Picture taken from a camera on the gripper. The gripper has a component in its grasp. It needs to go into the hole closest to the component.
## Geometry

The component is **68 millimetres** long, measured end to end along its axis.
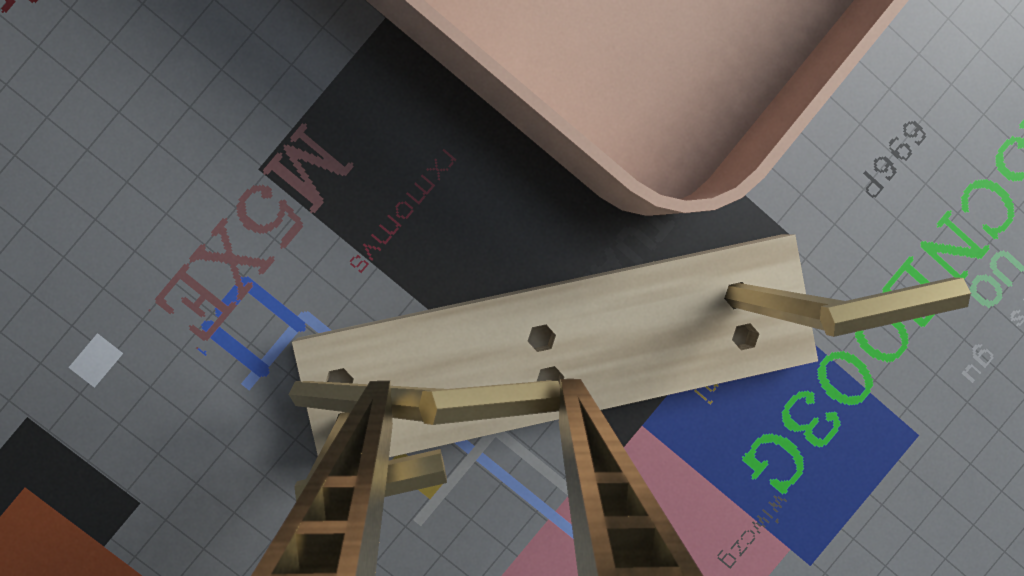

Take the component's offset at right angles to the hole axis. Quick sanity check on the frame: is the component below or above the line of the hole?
Below
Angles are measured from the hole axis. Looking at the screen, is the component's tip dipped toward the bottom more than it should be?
Yes
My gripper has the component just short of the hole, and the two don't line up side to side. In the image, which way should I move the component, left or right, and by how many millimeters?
Right, 7.3 mm
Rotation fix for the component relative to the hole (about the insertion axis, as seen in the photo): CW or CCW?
CCW
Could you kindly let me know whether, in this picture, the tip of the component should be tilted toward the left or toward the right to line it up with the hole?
The tip should be tilted toward the right.
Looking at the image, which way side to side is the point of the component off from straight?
Left
